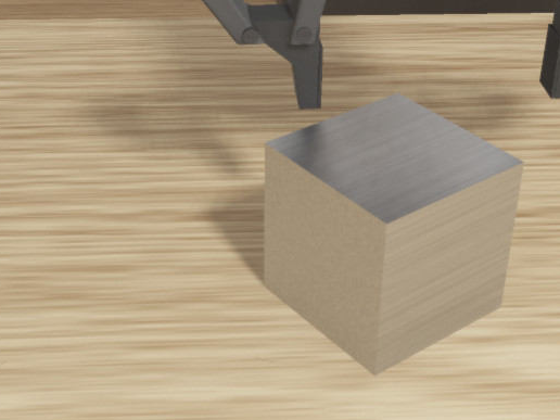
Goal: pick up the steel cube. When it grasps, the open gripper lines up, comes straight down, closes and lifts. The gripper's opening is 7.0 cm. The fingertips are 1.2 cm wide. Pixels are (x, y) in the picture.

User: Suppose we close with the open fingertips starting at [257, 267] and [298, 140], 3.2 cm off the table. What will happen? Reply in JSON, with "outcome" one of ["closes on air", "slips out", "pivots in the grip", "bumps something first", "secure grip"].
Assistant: {"outcome": "slips out"}
